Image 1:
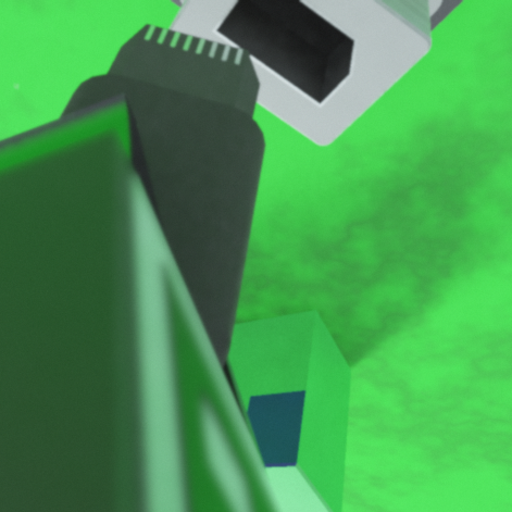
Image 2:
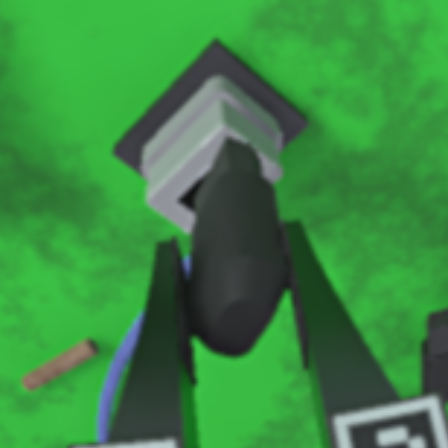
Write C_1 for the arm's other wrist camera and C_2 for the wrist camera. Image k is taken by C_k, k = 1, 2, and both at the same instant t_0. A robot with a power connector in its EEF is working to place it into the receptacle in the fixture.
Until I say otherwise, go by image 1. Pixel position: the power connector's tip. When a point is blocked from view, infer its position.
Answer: (188, 70)
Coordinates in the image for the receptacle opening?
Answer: (291, 41)
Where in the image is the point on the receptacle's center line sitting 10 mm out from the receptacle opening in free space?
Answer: (282, 76)
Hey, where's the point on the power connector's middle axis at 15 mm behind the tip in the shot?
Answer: (164, 138)
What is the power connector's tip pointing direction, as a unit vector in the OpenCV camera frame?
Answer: [0.25, -0.71, 0.66]
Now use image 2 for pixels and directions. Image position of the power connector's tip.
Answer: (229, 174)
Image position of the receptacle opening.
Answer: (214, 188)
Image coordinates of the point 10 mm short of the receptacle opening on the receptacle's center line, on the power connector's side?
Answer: (216, 210)
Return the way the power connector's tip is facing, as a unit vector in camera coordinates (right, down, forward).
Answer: [0.00, -0.48, 0.88]
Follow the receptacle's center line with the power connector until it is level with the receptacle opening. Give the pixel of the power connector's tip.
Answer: (226, 148)
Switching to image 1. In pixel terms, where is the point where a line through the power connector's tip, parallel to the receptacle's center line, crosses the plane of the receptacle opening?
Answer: (208, 28)
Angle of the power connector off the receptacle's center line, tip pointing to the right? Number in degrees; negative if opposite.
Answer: -3
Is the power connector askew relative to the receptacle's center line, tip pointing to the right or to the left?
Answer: Left
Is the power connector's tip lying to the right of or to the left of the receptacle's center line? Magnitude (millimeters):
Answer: Left, 11.4 mm
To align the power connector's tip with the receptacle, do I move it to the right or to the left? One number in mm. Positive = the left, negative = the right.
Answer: -11.4
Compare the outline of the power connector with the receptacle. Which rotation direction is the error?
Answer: Counterclockwise
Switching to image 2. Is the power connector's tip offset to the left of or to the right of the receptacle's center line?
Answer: Right
